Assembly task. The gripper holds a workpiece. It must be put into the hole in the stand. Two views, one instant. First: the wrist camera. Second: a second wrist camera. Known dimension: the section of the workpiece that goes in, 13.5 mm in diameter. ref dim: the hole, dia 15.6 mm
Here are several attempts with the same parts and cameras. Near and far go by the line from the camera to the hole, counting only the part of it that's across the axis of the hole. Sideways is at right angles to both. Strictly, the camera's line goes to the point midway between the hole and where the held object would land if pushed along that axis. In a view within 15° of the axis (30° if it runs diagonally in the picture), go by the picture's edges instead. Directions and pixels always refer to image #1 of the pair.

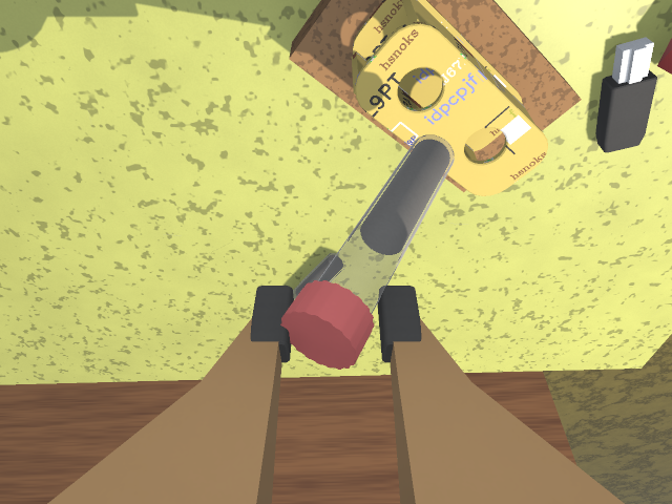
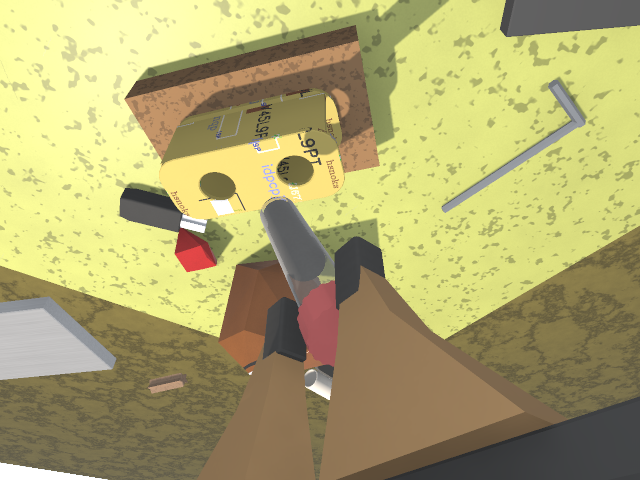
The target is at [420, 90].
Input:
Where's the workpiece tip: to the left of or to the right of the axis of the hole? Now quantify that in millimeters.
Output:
Left, 1 mm
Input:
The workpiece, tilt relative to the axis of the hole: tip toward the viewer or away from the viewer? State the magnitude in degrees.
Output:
Away, 11 degrees
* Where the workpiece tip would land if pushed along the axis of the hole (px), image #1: [420, 106]

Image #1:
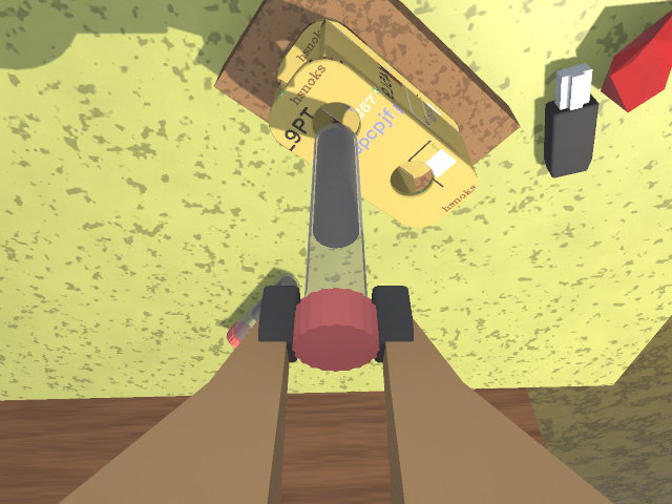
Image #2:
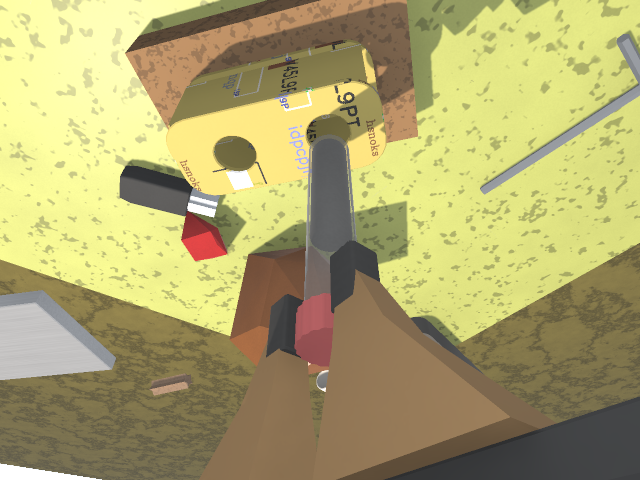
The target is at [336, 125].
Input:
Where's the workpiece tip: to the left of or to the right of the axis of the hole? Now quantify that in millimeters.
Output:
0 mm
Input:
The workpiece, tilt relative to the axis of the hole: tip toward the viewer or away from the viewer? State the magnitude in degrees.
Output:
0 degrees
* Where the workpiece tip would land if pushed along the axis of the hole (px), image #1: [336, 125]

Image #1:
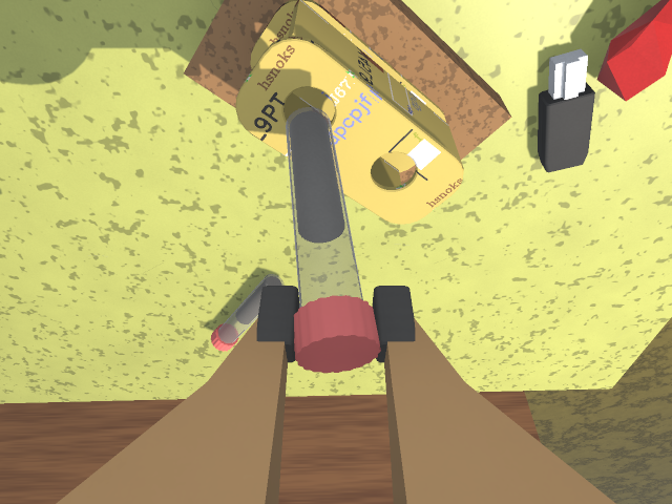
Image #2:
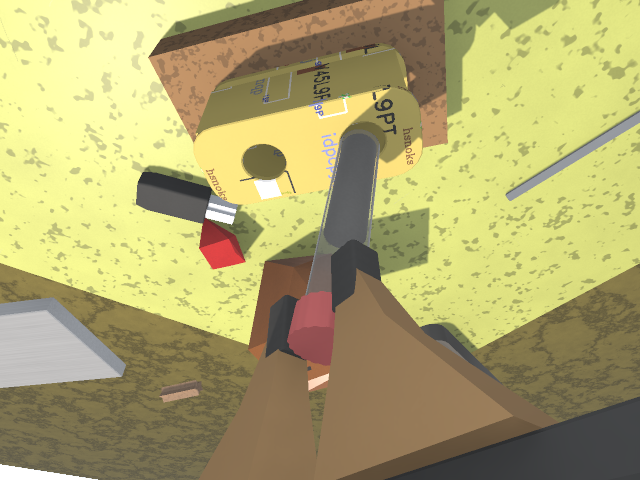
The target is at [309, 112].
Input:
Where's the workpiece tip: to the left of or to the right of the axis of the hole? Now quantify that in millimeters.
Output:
0 mm
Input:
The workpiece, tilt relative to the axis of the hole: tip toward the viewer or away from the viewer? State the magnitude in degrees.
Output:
Toward, 5 degrees
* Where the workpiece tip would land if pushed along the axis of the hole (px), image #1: [308, 118]

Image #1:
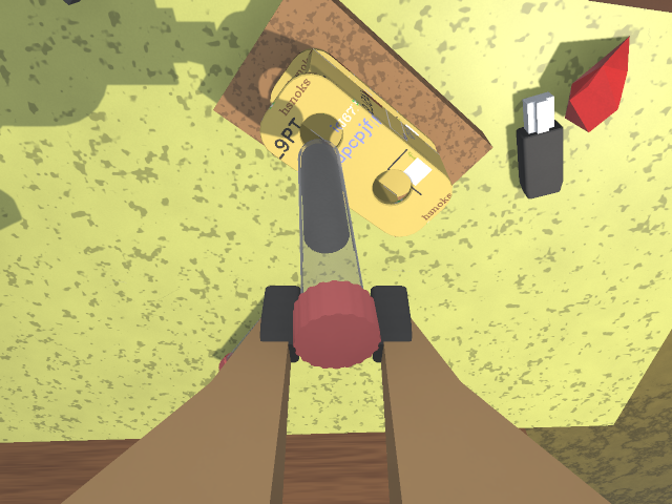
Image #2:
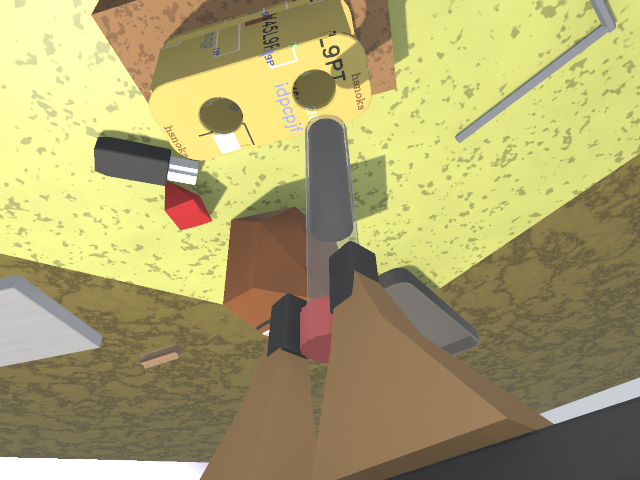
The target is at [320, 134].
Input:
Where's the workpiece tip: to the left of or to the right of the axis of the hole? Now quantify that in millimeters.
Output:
0 mm
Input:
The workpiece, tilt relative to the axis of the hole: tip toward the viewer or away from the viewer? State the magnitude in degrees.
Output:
Toward, 2 degrees
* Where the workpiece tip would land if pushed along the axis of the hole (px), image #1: [320, 130]

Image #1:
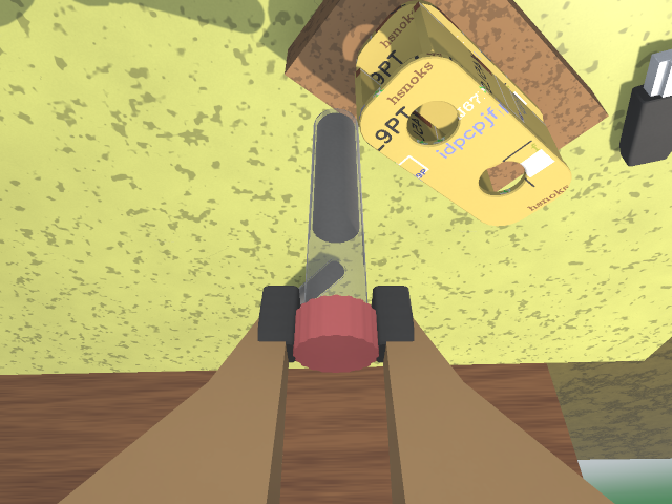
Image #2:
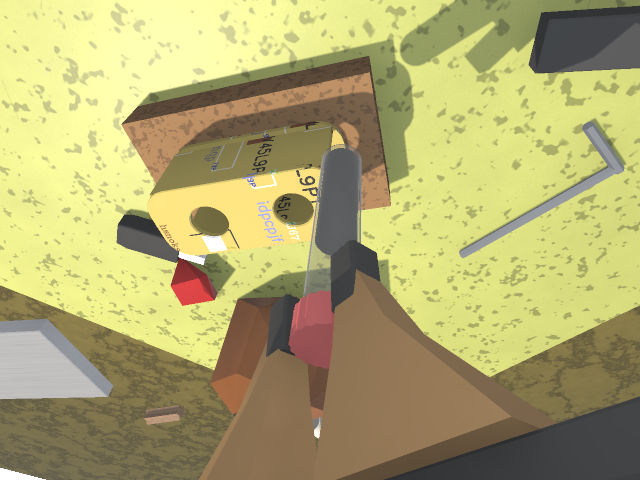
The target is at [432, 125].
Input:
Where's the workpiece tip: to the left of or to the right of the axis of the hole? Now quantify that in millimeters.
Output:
Left, 29 mm
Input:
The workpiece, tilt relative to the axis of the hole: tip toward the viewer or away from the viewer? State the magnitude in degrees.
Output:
0 degrees
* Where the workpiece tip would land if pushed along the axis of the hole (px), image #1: [336, 125]
